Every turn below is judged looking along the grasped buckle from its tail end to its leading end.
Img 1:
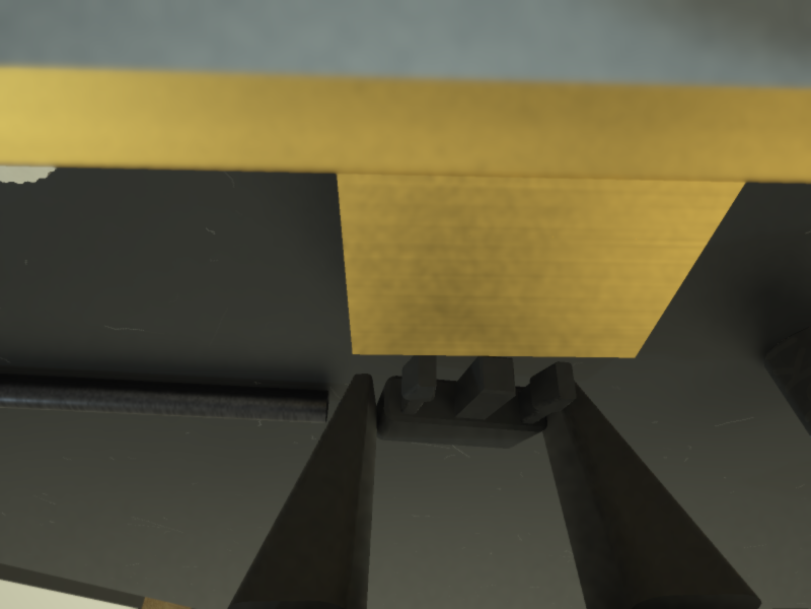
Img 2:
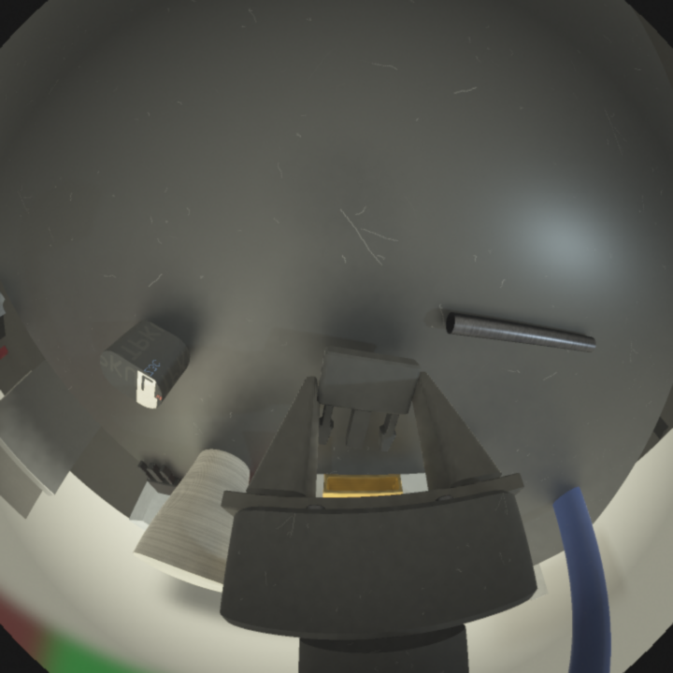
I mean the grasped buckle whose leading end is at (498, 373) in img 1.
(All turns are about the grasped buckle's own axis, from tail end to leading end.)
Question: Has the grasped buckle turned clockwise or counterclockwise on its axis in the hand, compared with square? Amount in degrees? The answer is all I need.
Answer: 3 degrees counterclockwise

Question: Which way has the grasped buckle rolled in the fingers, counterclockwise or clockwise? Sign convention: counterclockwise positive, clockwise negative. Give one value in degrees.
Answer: +3
